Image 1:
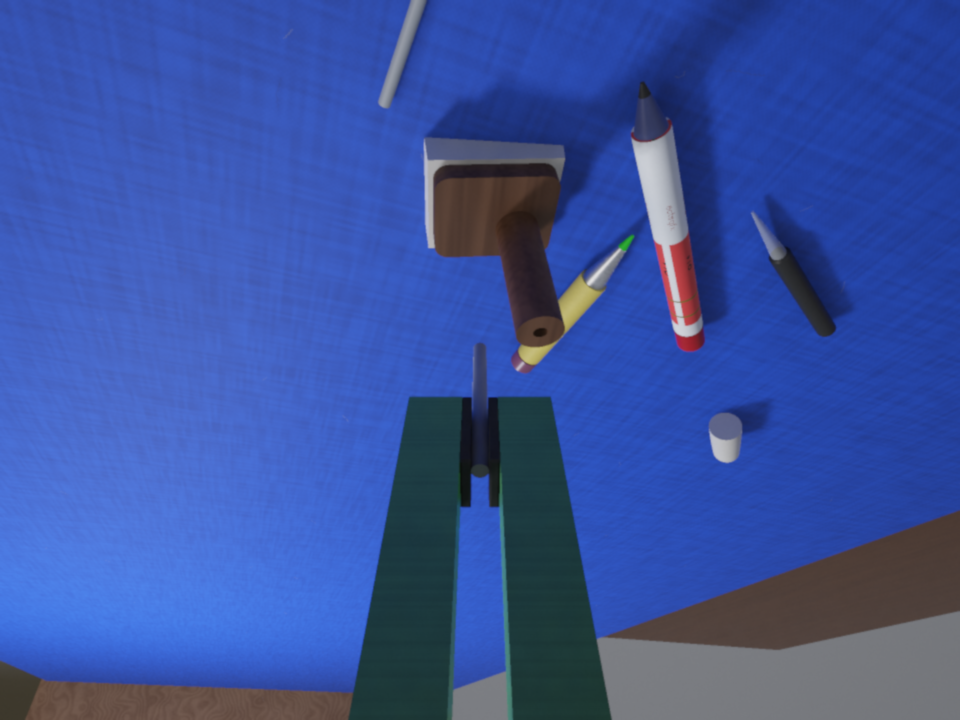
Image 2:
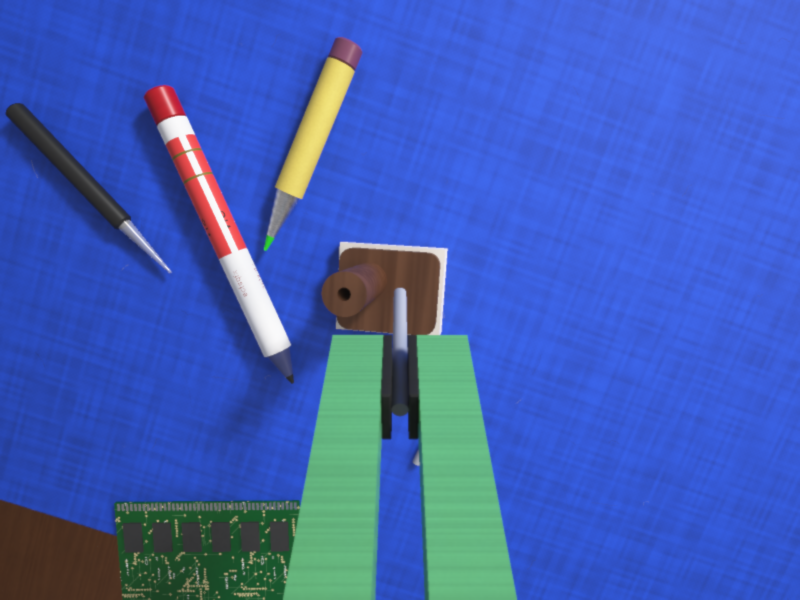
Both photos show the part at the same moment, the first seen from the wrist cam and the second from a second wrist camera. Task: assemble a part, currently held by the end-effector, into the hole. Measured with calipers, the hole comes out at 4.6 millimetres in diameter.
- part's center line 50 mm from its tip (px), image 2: (400, 396)
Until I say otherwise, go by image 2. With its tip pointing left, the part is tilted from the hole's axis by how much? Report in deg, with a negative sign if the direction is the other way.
+6
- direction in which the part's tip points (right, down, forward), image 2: [0.00, -0.52, 0.86]
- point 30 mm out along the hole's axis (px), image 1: (559, 416)
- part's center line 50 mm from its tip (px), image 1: (479, 457)
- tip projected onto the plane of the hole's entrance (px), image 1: (478, 340)
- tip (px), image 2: (400, 293)
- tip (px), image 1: (479, 348)
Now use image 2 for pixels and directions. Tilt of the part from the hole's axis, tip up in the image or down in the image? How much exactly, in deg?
up, 23 deg
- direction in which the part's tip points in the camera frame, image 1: [0.00, -0.52, 0.86]
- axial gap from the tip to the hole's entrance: 3.1 mm
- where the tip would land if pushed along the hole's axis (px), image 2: (401, 292)
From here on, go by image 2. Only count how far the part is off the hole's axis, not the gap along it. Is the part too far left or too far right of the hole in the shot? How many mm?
Right, 19.2 mm
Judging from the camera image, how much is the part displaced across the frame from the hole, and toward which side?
19.2 mm toward the right
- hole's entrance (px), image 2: (344, 294)
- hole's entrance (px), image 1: (540, 332)
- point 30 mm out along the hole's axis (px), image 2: (320, 307)
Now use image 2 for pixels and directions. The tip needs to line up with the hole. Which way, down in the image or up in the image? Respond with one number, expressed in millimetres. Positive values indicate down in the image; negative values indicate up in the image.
+1.0
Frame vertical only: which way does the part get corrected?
Toward the bottom
